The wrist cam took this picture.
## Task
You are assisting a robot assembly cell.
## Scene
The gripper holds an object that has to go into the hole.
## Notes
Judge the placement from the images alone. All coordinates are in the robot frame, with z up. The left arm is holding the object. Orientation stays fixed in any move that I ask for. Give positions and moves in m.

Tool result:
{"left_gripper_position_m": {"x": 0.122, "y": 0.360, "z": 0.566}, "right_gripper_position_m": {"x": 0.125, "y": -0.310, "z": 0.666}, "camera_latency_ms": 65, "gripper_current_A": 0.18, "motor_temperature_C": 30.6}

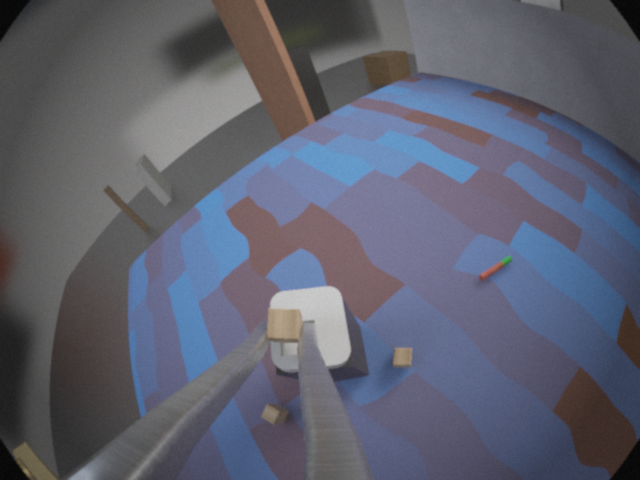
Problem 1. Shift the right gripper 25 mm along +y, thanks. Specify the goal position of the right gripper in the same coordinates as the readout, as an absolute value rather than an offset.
{"x": 0.125, "y": -0.285, "z": 0.666}
